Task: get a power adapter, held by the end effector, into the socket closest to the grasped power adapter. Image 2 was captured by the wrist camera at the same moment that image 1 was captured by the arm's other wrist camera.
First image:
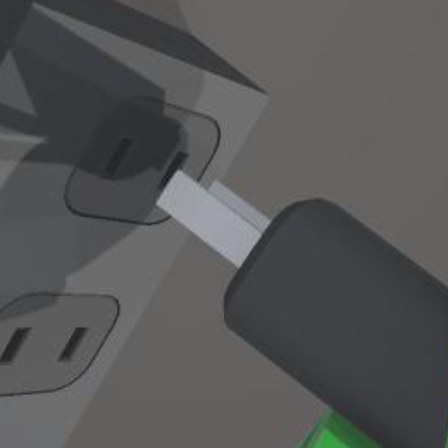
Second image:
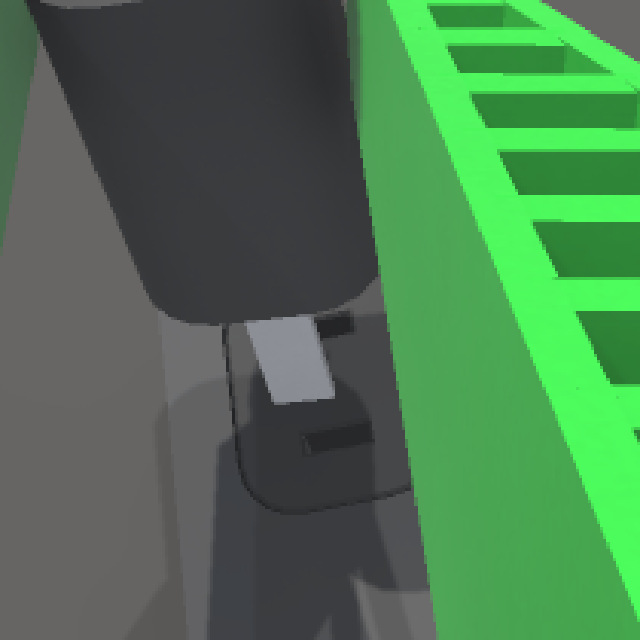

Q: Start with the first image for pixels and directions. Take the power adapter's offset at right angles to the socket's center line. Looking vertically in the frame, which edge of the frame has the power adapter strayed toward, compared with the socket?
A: The top edge
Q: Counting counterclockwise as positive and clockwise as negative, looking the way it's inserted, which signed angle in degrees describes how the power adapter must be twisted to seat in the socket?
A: 6°
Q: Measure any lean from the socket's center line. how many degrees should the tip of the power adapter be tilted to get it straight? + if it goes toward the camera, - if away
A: -10°
